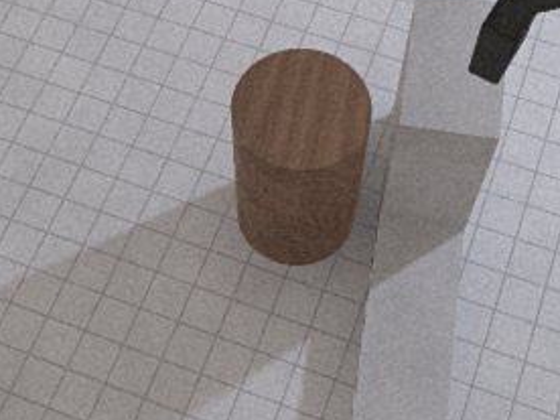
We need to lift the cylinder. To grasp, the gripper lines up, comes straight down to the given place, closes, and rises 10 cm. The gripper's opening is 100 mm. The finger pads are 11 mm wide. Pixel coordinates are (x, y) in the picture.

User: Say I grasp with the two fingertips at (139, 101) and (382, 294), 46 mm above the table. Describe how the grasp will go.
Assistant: It slips out as the fingers close.
